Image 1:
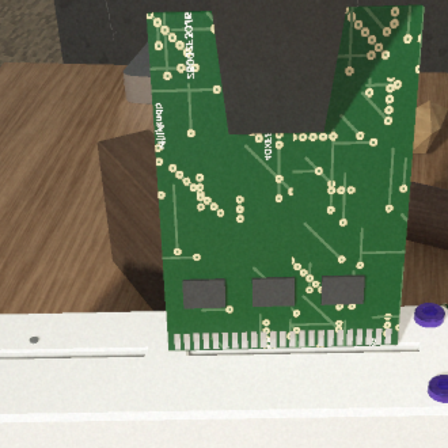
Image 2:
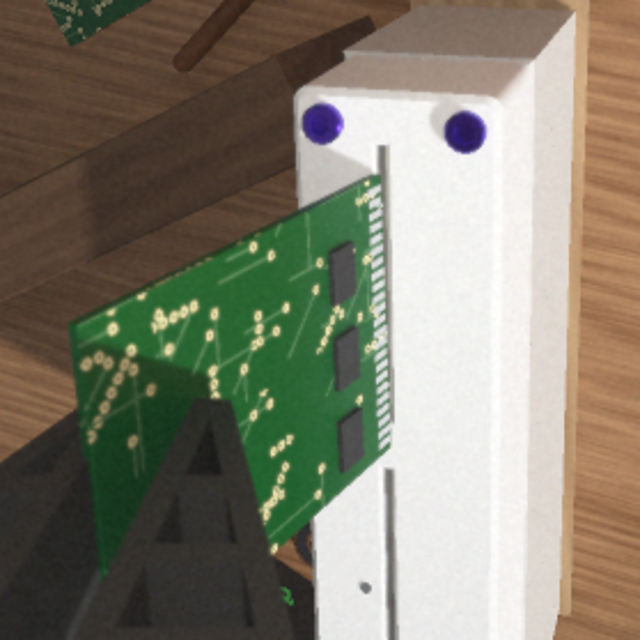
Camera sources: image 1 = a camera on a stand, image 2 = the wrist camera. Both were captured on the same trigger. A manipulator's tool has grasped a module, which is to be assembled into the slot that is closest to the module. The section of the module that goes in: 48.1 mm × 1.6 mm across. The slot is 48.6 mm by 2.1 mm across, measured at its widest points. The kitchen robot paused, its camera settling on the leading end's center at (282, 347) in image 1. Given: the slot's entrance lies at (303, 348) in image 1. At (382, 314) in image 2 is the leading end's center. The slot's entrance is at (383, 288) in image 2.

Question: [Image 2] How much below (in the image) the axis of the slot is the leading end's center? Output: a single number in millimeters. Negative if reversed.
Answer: +4
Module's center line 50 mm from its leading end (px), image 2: (177, 457)
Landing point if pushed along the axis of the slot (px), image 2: (383, 312)
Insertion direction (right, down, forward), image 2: [0.22, -0.27, 0.94]
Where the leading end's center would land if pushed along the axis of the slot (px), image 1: (282, 349)

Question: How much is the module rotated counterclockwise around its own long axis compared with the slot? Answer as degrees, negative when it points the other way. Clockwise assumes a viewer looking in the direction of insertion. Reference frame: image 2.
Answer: +1

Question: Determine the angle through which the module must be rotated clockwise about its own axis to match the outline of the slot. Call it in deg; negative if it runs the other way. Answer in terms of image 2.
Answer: +1
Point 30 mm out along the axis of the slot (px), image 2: (321, 371)
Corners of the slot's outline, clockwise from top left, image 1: (188, 347), (418, 343), (419, 350), (188, 354)
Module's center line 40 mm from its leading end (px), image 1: (284, 152)
